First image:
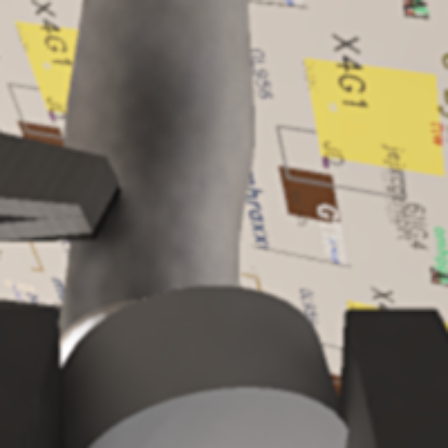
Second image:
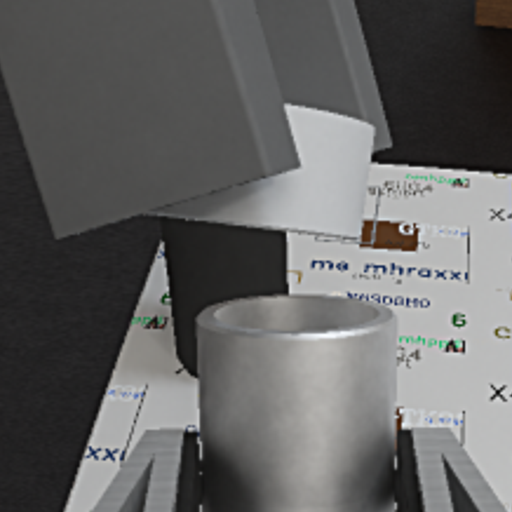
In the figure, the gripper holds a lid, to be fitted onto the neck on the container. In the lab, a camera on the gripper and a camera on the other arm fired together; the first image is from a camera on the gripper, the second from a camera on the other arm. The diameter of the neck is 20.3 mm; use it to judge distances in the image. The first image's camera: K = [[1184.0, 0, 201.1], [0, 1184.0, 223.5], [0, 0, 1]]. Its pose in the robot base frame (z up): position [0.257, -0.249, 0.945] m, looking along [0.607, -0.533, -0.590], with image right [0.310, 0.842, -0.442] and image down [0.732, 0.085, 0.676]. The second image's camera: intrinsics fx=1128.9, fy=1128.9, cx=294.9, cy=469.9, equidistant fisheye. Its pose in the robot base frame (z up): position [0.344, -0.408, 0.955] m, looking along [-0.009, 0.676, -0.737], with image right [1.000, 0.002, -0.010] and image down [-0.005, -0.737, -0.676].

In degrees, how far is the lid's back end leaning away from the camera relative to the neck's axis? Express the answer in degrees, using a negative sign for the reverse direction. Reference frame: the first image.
5
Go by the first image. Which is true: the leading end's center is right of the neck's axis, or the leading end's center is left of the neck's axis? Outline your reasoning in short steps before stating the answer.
Leading end at (191, 374), neck at (148, 371)
Gap along the axis ≈ 8.1 mm
Pushed straight on, it lands at (191, 316)
Its miss has a component of 41.0 px right
Scale that way ≈ 9.53 px/mm
Offset = 41.0 / 9.53 = 4.3 mm
Final answer: right
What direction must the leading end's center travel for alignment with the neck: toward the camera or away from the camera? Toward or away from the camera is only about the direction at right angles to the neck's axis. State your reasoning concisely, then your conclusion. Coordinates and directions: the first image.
The first image: leading end at (191, 374), neck at (148, 371)
The second image: leading end at (236, 225), neck at (296, 312)
Let g be the gap along the axis, d the offset away from the first image's camera, and s the offset to the right in the first image
s ≈ 4.3 mm
In the first image it looks 0.1 mm out along the axis: 0.73 g + 0.68 d - 0.02 s = 0.1
In the second image it looks 9.3 mm out along the axis: 0.98 g - 0.07 d + 0.19 s = 9.3
Solving: g = 8.1 mm, d = -8.4 mm
Final answer: away
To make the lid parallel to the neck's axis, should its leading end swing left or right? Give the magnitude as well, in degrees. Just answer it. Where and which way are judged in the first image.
right, 10°
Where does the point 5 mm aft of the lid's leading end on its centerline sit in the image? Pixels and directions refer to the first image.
(199, 415)
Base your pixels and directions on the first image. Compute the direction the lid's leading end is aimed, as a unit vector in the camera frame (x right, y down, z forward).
[-0.17, -0.69, 0.70]
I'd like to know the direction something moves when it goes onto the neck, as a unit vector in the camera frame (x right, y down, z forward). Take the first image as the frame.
[0.00, -0.64, 0.77]
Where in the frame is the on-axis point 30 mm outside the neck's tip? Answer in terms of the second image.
(294, 11)
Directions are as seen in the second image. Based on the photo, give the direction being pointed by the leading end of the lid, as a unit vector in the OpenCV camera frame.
[-0.13, 0.97, 0.21]
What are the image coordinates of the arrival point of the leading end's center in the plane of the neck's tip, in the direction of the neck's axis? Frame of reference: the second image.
(237, 300)
